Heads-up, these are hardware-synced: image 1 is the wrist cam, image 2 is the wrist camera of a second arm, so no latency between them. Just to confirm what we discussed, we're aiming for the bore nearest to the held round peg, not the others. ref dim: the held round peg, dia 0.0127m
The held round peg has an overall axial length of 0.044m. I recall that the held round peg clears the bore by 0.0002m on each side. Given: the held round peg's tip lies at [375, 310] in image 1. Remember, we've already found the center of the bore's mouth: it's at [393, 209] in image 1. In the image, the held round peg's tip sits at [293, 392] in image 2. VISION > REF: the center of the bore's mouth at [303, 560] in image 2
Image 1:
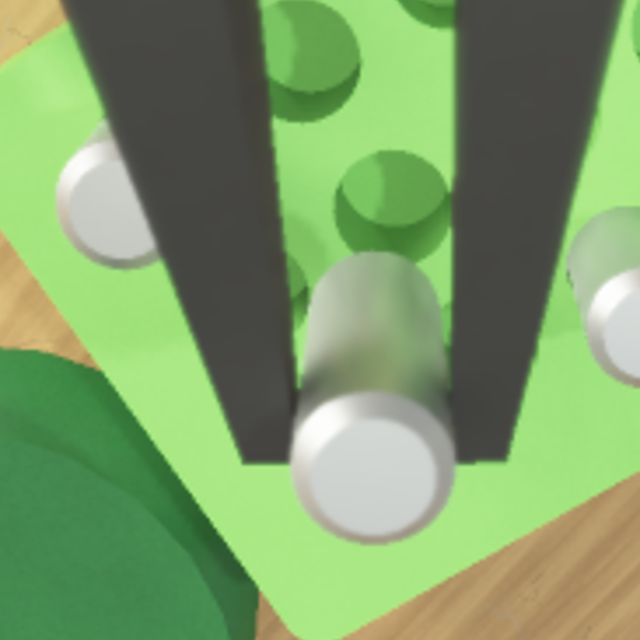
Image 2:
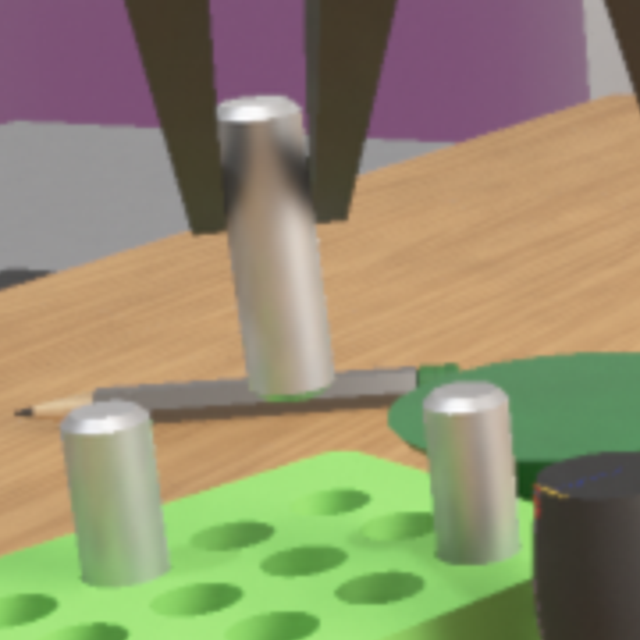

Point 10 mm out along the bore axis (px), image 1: [391, 232]
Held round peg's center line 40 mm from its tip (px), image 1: [373, 457]
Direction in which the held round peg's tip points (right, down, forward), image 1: [-0.04, -0.39, 0.92]
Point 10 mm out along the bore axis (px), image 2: [296, 499]
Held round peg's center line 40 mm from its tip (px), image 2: [258, 130]
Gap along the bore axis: 25.6 mm
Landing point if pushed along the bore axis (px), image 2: [311, 551]
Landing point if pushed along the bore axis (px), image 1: [380, 243]
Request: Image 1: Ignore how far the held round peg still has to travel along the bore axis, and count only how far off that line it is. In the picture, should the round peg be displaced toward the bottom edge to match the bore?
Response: No
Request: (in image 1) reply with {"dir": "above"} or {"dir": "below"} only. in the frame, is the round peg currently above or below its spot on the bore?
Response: {"dir": "below"}
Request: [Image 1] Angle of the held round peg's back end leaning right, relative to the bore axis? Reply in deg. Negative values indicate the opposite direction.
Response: 1
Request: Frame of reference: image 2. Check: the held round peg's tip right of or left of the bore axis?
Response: Right
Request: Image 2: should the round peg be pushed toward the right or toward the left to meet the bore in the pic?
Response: toward the left
